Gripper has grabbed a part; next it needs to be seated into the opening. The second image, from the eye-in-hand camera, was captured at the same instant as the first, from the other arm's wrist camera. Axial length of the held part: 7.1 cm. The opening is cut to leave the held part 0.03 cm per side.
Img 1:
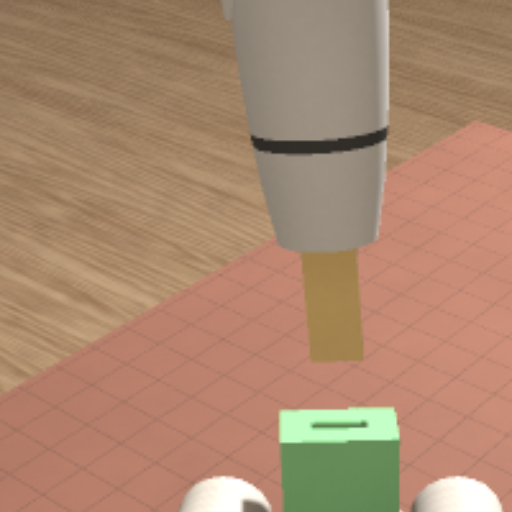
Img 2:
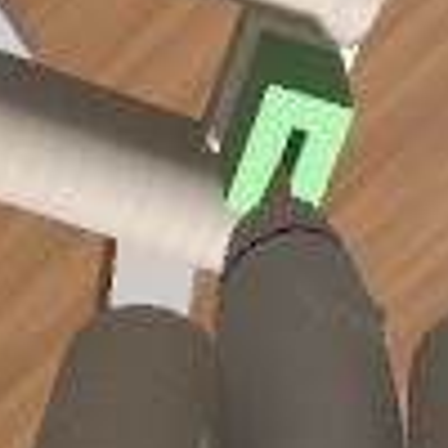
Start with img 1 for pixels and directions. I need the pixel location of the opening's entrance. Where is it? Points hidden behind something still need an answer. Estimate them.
(338, 424)

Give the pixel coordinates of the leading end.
(337, 359)

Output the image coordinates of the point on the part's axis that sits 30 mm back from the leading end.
(315, 85)

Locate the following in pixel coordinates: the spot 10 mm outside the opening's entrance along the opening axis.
(337, 346)

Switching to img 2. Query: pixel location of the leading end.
(269, 191)

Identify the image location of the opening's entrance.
(289, 159)

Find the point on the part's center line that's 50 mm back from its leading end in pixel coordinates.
(312, 444)

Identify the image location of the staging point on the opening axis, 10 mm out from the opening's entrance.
(295, 202)

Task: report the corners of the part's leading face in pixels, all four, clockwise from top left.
(276, 162), (286, 166), (261, 220), (251, 216)

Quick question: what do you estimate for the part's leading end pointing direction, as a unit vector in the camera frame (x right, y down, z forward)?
[-0.13, -0.46, 0.88]

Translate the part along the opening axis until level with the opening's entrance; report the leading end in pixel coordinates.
(264, 151)

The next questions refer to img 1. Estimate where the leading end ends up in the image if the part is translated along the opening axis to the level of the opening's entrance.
(338, 434)

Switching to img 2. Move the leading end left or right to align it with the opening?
Right

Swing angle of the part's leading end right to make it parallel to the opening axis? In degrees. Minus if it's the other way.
1

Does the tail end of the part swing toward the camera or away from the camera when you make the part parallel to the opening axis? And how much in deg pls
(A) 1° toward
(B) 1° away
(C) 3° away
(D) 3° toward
C

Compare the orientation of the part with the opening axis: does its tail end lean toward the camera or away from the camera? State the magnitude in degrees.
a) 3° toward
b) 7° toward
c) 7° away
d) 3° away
a

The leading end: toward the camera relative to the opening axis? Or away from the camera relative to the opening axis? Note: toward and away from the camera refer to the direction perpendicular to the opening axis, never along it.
Toward

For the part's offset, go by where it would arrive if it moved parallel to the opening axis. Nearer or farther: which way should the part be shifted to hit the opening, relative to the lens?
Farther
